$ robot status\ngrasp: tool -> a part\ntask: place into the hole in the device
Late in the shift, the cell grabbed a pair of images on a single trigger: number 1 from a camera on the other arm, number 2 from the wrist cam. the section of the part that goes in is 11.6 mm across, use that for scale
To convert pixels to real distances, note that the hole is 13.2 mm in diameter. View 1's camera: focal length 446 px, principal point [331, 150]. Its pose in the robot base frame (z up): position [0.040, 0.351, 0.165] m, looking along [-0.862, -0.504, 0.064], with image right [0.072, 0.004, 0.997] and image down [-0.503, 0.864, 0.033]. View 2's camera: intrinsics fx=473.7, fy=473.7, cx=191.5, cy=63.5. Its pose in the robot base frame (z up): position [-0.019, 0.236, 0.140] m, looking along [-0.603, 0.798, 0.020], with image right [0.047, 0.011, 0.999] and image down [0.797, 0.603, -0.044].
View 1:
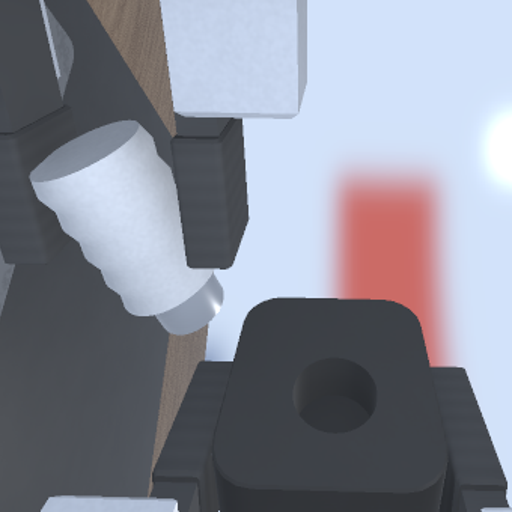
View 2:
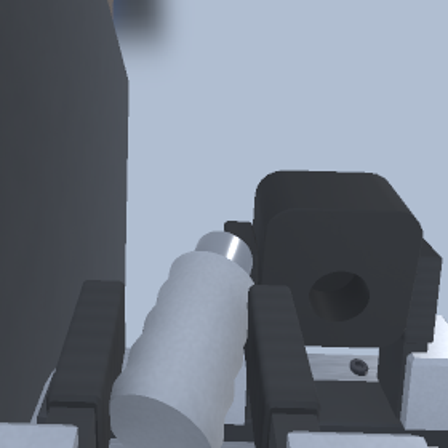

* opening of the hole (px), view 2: [339, 296]
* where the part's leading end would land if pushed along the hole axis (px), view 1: [197, 324]
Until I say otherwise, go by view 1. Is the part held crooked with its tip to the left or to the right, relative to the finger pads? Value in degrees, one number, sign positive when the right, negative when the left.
18.2
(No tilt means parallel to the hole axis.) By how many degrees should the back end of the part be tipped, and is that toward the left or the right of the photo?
19.4°, toward the right.
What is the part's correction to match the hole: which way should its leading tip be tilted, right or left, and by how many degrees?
Left, 19.4 degrees
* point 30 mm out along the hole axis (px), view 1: [339, 227]
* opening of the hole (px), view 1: [335, 392]
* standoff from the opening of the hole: 4 mm
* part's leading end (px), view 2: [225, 253]
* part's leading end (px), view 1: [195, 308]
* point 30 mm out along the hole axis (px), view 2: [395, 441]
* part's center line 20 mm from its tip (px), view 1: [138, 225]
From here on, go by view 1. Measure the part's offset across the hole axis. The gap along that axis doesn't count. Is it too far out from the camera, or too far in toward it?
Too far out from the camera, 18 mm.
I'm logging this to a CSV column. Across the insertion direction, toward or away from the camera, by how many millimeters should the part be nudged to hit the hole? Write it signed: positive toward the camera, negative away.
18
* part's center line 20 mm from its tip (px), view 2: [192, 341]
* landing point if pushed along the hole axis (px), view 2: [224, 240]
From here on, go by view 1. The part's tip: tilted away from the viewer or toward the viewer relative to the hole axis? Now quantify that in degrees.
3.5° away
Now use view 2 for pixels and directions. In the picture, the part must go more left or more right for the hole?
More right
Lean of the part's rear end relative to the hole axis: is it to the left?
yes
